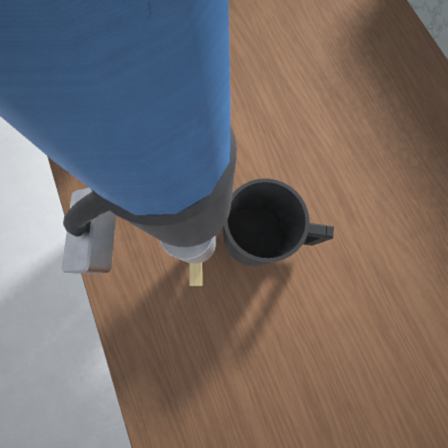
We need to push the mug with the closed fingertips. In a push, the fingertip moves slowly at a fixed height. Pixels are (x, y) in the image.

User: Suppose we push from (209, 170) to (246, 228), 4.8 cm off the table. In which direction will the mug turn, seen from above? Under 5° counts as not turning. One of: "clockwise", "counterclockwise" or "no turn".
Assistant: counterclockwise
